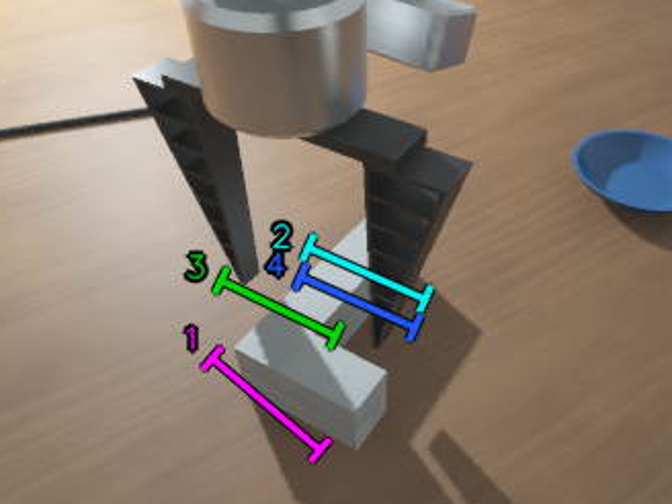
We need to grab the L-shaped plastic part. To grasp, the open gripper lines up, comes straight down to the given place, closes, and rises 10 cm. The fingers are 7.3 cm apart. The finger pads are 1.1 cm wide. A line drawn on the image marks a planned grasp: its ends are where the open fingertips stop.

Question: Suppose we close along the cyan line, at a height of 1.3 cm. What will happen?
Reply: It's held firmly, and lifts cleanly.
